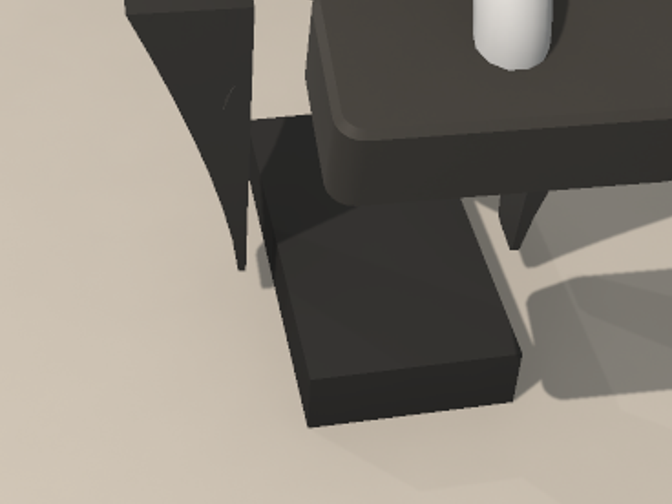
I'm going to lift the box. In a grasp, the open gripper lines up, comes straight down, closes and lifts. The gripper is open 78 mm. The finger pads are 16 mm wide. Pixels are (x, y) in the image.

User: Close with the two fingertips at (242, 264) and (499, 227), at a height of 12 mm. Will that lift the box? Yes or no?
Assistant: Yes
